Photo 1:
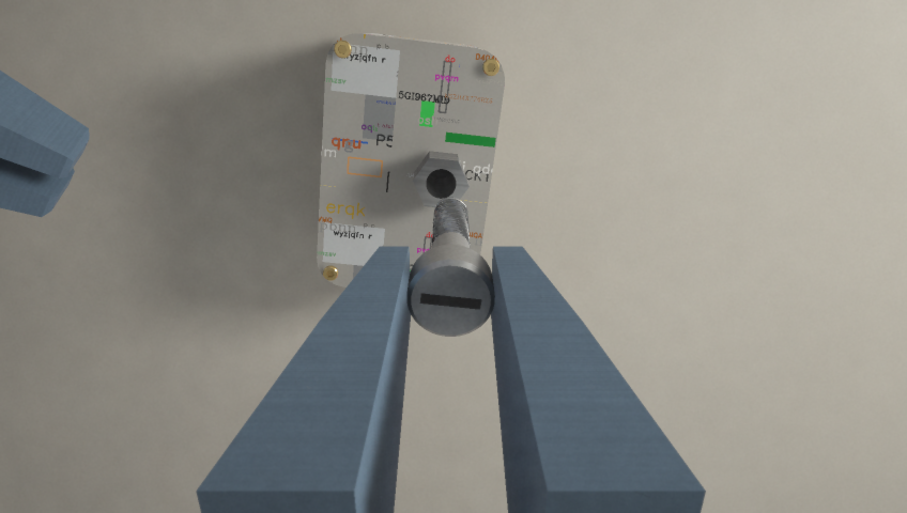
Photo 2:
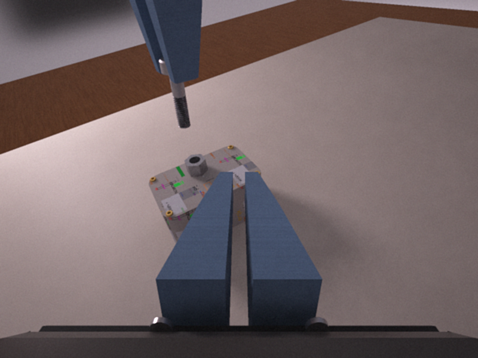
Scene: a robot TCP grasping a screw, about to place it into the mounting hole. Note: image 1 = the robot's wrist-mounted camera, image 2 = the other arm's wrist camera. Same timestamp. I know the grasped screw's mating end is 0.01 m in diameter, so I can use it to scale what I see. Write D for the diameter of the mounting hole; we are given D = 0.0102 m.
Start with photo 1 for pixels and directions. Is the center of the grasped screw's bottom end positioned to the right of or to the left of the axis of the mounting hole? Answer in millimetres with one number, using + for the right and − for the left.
2
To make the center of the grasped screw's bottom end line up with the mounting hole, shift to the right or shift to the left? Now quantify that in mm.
2 mm left
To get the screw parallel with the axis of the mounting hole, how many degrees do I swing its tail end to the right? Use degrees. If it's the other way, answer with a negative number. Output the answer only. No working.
2
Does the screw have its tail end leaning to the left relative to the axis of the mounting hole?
Yes
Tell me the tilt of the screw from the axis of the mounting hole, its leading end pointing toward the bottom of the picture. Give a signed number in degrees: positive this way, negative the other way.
-5
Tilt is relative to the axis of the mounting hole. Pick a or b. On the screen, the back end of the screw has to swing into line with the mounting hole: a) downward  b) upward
b
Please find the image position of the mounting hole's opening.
(441, 183)
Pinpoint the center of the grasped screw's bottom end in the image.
(450, 212)
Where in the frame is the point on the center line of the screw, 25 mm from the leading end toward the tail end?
(450, 248)
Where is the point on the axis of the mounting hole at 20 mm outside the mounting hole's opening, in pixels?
(442, 198)
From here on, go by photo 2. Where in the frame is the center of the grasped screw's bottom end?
(184, 125)
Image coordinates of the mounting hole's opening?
(194, 159)
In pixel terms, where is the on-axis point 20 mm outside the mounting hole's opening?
(189, 141)
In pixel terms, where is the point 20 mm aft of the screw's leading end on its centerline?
(180, 102)
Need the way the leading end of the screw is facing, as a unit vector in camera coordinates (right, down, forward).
[0.03, 0.77, 0.64]
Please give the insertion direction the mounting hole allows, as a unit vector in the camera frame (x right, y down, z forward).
[0.12, 0.74, 0.66]
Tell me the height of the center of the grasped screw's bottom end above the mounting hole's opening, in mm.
33
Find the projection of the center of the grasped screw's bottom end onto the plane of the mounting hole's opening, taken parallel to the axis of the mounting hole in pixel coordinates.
(194, 158)
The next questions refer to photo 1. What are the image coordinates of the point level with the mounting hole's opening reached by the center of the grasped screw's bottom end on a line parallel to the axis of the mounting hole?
(447, 185)
